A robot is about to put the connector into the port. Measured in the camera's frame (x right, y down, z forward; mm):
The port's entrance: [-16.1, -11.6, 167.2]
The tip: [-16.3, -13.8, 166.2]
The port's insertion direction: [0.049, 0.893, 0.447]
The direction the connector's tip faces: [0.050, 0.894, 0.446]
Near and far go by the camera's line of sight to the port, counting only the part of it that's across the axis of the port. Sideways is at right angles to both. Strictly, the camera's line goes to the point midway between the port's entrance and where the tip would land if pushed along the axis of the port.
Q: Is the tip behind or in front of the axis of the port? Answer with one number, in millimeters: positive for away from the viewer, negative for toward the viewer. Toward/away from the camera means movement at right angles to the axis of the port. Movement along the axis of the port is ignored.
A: 0.1
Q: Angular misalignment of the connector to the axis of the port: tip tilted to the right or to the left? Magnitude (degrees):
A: 0 degrees
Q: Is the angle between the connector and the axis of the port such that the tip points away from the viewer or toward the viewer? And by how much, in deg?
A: 0 degrees
